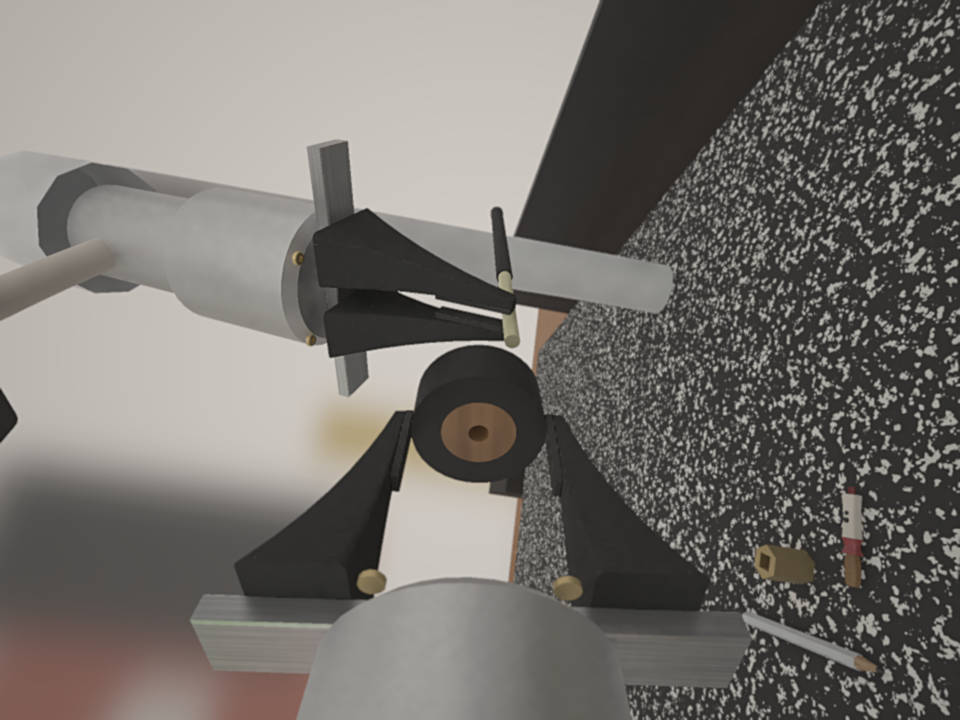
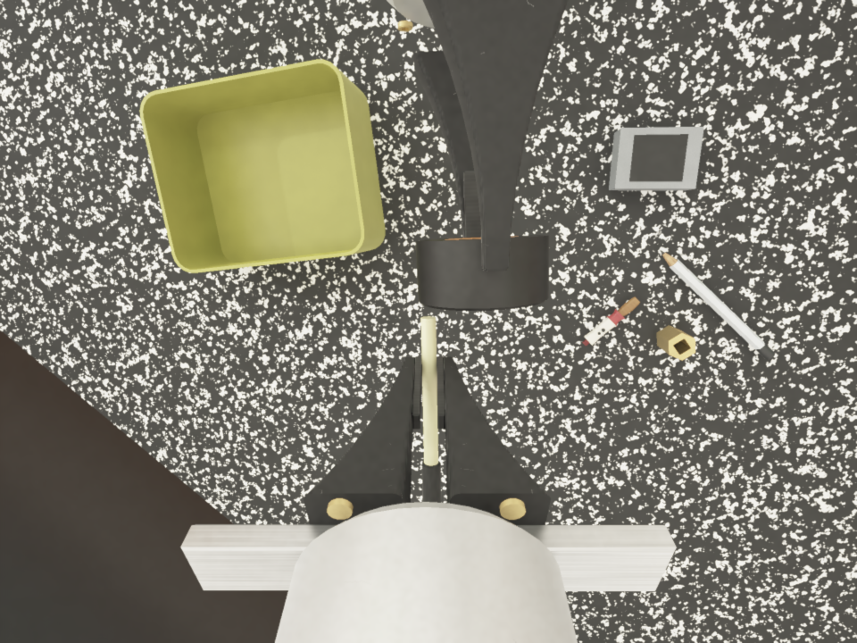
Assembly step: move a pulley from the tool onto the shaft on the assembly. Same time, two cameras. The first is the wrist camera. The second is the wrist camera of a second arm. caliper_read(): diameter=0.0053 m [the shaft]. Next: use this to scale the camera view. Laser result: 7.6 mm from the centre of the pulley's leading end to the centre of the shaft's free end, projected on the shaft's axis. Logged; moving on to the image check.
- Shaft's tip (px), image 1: [512, 341]
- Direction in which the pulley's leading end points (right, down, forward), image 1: [0.00, -0.51, 0.86]
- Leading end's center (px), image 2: [482, 299]
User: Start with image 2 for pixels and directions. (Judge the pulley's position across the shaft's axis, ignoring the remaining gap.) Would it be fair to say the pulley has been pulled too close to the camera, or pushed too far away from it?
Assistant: pulled
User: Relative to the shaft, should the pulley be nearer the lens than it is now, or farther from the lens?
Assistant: Farther
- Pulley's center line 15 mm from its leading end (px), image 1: [478, 423]
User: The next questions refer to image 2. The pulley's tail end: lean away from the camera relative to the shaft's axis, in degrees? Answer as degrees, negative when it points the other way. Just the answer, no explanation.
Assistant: -1
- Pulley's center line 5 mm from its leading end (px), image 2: [482, 284]
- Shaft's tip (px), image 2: [428, 317]
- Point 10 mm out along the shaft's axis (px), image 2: [427, 289]
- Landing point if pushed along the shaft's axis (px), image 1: [478, 384]
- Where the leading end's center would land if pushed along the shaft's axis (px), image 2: [482, 322]
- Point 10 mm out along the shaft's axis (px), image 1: [514, 357]
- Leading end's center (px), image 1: [478, 396]
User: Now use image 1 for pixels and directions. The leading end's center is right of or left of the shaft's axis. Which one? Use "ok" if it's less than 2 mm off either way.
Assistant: Left
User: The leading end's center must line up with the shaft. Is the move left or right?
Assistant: Right
